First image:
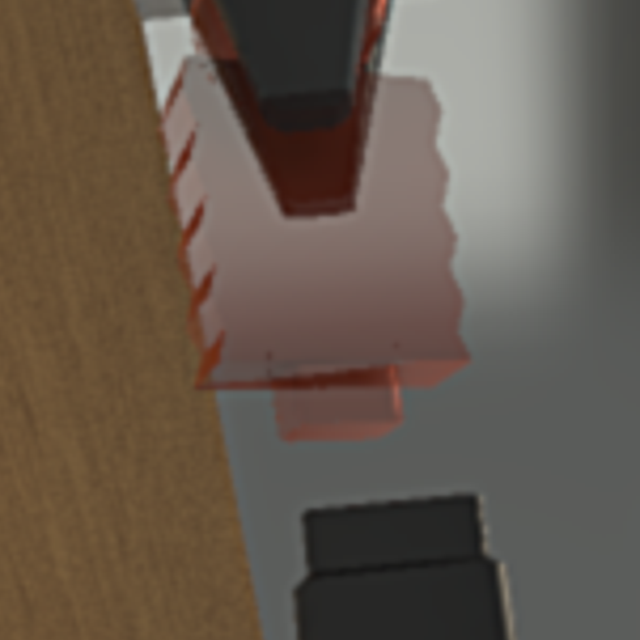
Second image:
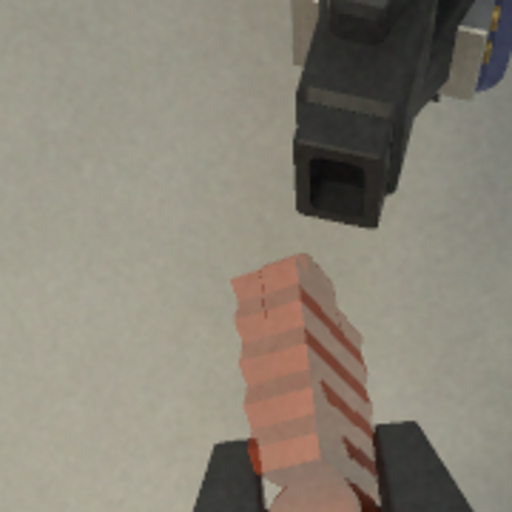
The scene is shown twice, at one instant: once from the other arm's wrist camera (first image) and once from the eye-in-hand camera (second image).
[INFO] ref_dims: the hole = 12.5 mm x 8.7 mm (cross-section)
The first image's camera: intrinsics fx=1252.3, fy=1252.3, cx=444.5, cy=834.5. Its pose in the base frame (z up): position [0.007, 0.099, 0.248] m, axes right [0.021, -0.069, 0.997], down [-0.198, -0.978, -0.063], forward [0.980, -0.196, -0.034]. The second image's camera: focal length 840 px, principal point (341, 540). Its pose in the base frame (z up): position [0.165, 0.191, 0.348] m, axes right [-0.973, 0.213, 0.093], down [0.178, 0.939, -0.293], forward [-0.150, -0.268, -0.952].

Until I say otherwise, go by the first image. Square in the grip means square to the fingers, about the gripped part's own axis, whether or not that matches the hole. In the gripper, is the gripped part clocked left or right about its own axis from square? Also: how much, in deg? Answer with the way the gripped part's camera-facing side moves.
right, 22 deg
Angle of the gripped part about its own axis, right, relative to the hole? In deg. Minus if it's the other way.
22
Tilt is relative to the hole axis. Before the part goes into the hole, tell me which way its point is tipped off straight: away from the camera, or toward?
Away
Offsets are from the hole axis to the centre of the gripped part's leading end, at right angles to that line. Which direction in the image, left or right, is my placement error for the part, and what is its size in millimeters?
Left, 4.1 mm
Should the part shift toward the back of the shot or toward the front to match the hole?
Toward the front
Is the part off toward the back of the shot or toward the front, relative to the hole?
Toward the back
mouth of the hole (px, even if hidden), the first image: (392, 532)
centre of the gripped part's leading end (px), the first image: (341, 431)
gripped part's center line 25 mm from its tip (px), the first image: (309, 185)
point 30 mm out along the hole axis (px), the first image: (362, 278)
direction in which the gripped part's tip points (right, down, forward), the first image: [0.12, 0.99, 0.11]
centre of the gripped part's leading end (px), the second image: (297, 276)
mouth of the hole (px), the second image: (337, 188)
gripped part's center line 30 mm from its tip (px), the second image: (320, 459)
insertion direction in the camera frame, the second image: [0.22, -0.94, 0.24]
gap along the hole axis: 13.8 mm
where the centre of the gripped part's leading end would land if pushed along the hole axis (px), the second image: (318, 201)
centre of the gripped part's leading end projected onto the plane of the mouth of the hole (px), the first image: (354, 550)
